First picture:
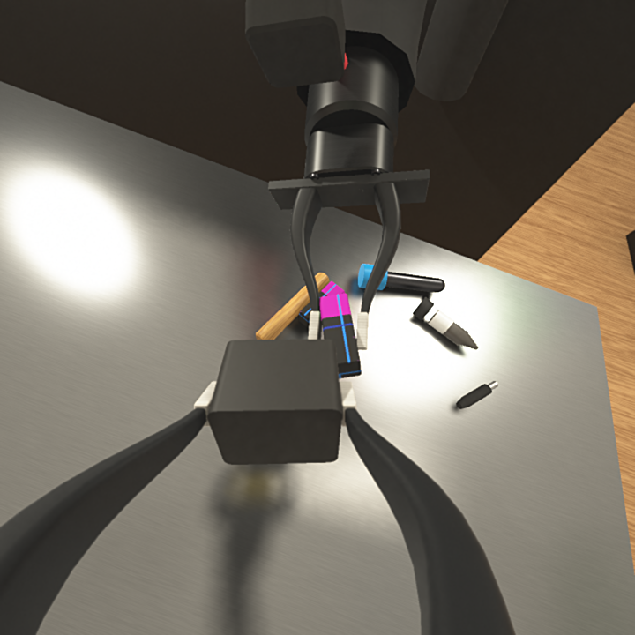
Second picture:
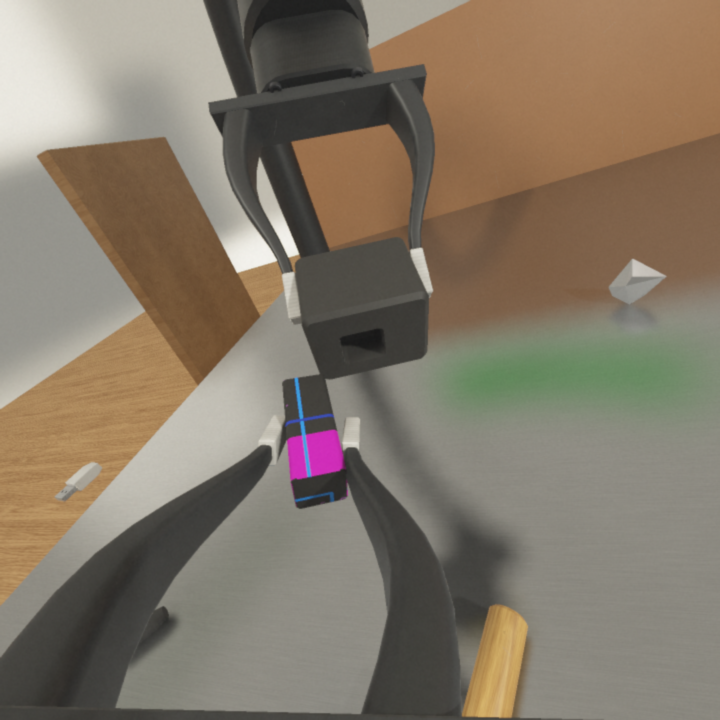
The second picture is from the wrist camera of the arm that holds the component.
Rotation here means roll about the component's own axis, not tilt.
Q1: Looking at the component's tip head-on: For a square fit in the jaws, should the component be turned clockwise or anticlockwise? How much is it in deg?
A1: 2° anticlockwise
